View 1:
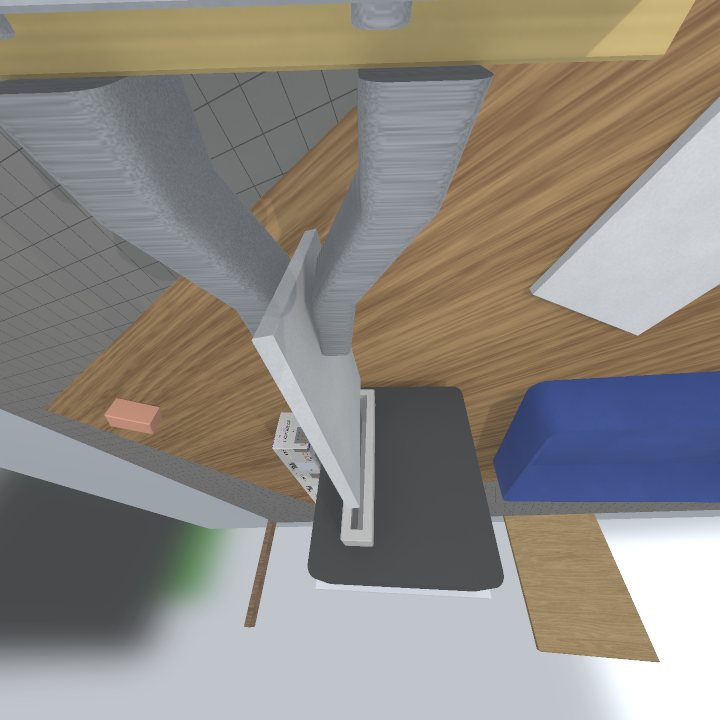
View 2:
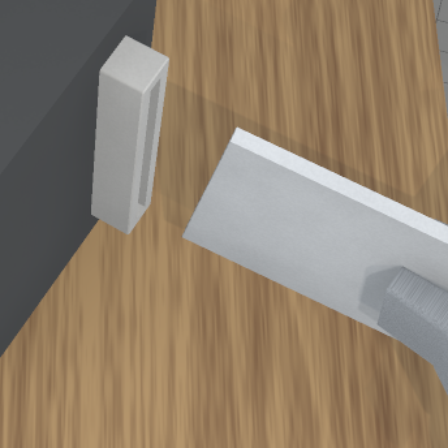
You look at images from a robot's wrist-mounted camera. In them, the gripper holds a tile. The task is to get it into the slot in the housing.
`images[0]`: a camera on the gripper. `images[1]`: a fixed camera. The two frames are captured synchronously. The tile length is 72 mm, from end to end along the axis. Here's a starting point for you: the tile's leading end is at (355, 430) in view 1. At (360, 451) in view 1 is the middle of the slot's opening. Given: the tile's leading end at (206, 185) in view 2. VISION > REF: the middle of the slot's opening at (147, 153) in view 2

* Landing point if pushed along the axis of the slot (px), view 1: (358, 447)
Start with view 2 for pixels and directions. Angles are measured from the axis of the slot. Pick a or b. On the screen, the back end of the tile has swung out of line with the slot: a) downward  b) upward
b
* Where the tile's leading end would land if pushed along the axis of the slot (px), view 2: (148, 154)
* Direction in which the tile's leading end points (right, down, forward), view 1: [0.21, 0.74, 0.64]
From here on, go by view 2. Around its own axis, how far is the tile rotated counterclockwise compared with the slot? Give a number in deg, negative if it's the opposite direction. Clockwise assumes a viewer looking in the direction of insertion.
4
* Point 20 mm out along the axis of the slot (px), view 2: (216, 190)
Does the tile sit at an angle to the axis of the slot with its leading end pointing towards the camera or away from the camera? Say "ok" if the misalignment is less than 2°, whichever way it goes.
Towards
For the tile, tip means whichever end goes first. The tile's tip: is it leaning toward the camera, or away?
toward
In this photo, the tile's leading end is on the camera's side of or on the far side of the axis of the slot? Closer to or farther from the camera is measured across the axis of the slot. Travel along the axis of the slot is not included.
Far side
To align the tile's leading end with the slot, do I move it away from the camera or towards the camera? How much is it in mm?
1.9 mm towards
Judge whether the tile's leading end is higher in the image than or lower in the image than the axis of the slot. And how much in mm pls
0.2 mm lower
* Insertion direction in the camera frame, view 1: [0.08, 0.65, 0.75]
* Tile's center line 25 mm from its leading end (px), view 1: (340, 390)
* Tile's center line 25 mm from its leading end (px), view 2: (297, 229)
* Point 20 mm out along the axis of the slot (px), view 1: (356, 431)
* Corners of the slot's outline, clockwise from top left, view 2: (161, 76), (144, 206), (135, 219), (150, 90)
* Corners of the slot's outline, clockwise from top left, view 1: (358, 394), (367, 394), (362, 529), (350, 529)
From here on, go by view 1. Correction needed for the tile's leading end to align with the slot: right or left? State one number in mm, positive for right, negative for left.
0.3
